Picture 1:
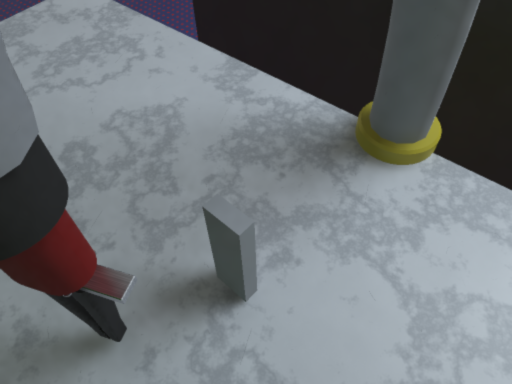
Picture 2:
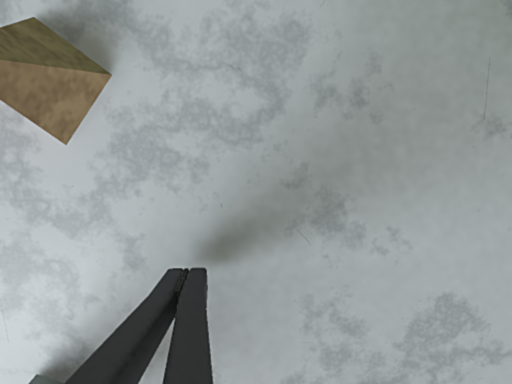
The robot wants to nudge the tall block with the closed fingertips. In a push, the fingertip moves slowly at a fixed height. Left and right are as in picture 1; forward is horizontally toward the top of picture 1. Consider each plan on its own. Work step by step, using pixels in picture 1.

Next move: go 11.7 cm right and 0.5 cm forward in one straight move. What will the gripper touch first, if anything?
Path of the gripper's tip: [113, 331] to [262, 324]
Height above the table: 1.6 cm to 1.6 cm
Nothing is in the way.
Answer: Nothing

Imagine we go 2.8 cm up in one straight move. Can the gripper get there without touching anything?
Path of the gripper's tip: [113, 331] to [102, 318]
Height above the table: 1.6 cm to 4.4 cm
Nothing is in the way.
Answer: Yes
